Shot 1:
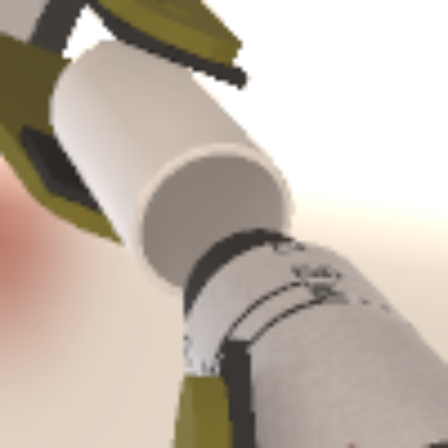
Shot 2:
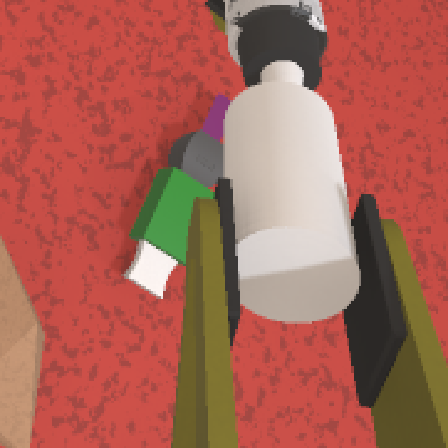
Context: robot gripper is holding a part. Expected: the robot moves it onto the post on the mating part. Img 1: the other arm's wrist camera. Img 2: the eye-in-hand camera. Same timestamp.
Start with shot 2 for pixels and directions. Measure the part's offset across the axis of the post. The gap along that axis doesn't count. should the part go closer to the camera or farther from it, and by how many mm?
farther from the camera, 1.6 mm
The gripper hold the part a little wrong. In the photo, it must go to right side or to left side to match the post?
Right side
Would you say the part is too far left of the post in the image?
Yes
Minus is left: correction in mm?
1.6 mm
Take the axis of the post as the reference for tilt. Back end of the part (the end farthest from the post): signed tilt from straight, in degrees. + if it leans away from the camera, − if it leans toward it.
-8.1°
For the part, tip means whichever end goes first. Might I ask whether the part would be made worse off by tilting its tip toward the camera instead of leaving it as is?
No
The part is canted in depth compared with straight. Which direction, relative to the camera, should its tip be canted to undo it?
Toward the camera
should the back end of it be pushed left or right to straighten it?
right
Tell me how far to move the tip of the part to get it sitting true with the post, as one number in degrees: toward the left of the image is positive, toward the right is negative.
1.8°
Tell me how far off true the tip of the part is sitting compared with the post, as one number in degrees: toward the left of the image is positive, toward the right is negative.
-1.8°
